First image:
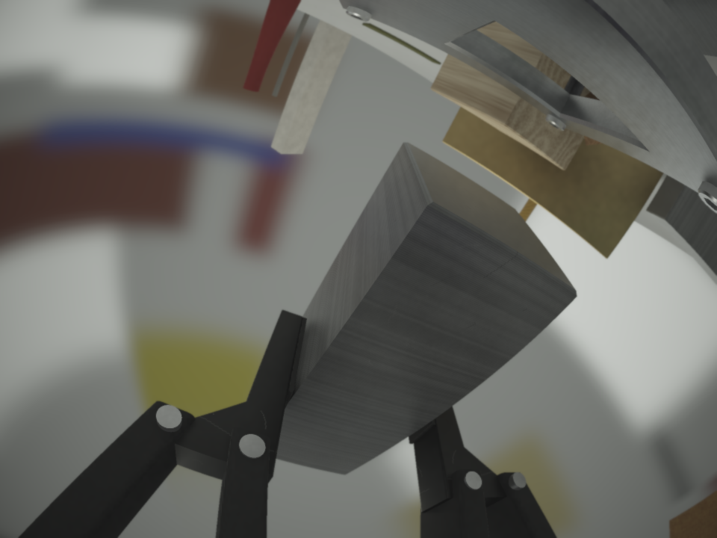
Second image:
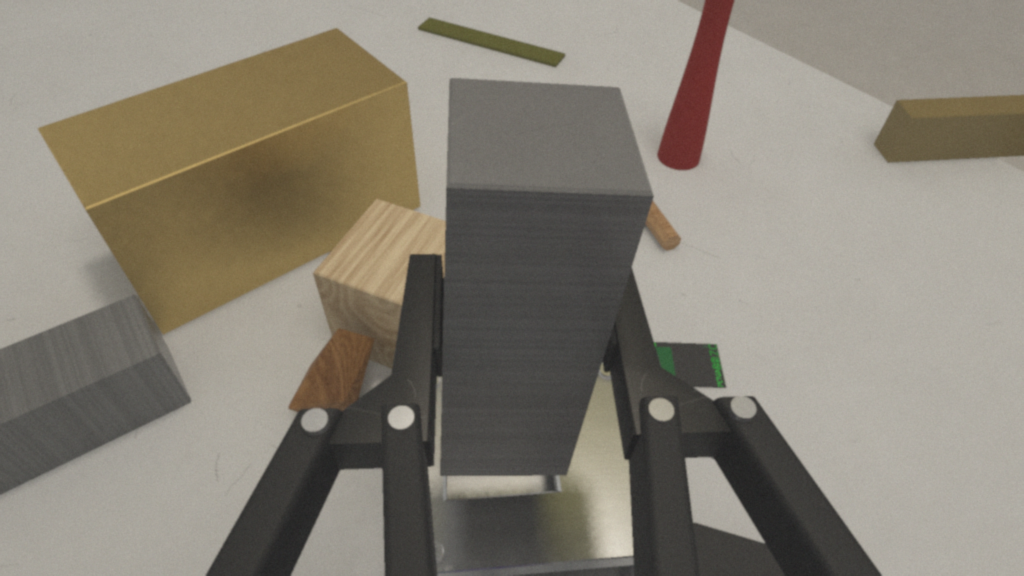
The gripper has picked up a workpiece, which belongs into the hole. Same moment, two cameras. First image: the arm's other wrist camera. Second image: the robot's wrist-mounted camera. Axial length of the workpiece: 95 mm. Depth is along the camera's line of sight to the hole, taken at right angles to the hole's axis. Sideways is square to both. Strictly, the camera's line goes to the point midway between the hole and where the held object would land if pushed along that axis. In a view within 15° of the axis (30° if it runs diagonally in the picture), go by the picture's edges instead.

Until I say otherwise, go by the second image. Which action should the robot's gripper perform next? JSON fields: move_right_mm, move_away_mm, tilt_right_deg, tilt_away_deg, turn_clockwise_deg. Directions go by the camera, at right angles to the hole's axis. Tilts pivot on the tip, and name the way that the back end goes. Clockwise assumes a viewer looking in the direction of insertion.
{"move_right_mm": -0.7, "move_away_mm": 7.7, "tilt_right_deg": -4, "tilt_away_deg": -2, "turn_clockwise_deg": -2}
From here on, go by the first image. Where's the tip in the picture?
(487, 206)
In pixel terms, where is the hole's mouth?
(538, 83)
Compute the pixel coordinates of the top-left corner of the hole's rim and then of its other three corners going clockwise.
(448, 45), (497, 24), (644, 147), (558, 115)
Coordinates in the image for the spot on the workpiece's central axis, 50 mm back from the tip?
(364, 359)
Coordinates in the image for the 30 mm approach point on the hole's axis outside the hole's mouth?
(469, 204)
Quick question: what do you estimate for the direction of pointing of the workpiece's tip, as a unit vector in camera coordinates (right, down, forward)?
[0.46, -0.72, -0.53]
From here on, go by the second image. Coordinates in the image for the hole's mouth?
(498, 442)
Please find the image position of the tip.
(501, 421)
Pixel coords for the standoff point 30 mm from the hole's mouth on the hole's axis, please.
(499, 391)
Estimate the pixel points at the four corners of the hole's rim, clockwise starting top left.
(444, 400), (544, 393), (558, 489), (446, 497)
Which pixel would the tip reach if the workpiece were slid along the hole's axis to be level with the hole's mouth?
(500, 465)
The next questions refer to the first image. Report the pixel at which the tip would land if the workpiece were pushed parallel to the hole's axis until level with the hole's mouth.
(557, 85)
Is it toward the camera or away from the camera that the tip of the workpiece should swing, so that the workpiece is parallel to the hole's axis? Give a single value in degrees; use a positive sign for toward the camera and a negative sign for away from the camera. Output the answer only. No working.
0
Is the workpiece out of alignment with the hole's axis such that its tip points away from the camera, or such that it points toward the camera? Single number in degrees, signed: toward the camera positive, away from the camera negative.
0
